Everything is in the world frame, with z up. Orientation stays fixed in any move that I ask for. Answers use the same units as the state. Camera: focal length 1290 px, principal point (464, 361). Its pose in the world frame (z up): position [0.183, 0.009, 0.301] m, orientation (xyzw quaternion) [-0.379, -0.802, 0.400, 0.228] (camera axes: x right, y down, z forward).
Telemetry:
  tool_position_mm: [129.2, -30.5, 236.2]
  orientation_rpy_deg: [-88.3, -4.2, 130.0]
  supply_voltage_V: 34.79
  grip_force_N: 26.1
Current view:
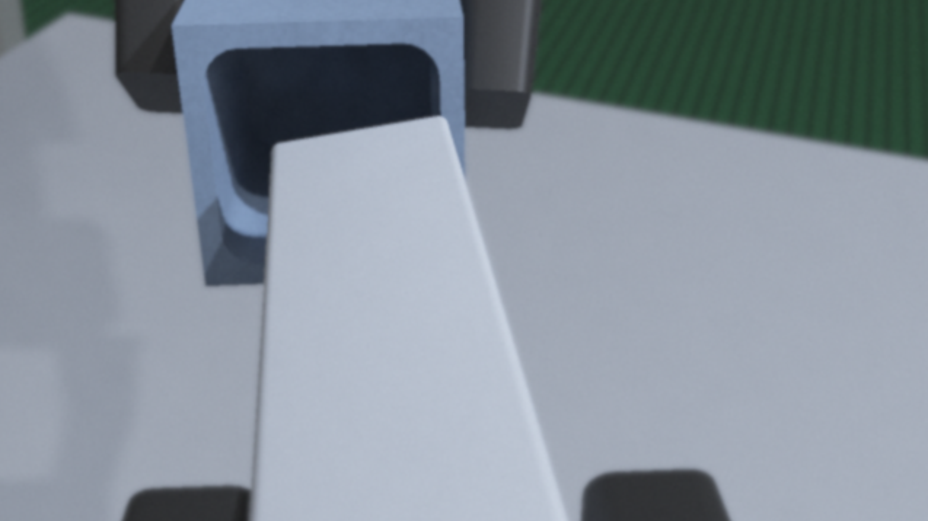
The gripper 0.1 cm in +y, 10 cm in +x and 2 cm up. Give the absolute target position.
[229.2, -29.5, 256.2]
